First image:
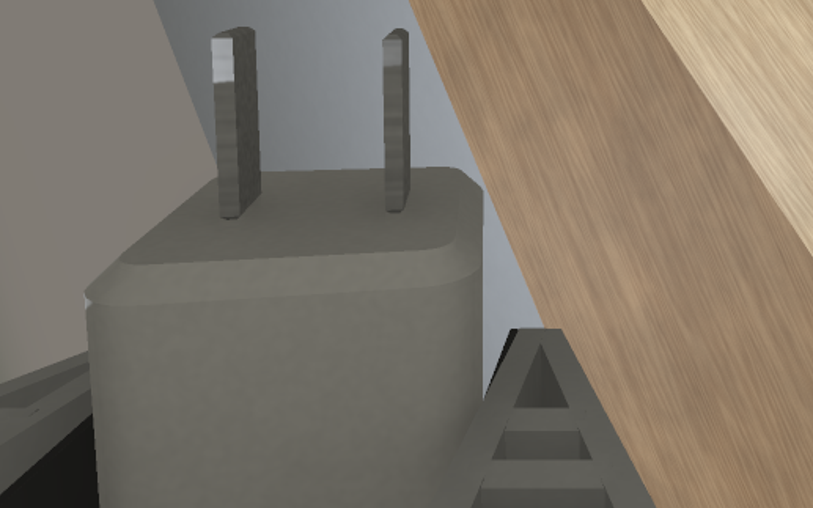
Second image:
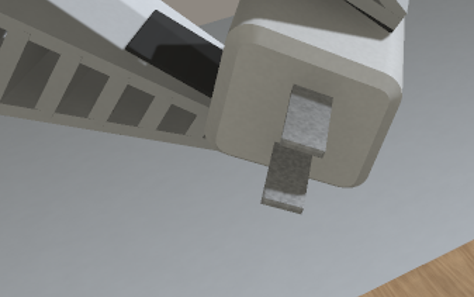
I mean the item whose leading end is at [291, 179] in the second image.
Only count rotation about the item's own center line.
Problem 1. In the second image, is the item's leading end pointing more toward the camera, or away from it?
toward
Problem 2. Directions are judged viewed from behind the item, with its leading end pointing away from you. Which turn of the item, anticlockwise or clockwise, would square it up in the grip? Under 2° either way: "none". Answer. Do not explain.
anticlockwise
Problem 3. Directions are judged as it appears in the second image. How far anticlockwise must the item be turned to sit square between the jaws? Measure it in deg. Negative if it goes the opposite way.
-13.6
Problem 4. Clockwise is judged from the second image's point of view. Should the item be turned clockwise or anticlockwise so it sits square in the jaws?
clockwise
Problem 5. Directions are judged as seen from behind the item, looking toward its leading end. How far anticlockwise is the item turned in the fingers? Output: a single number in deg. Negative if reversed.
-13.6
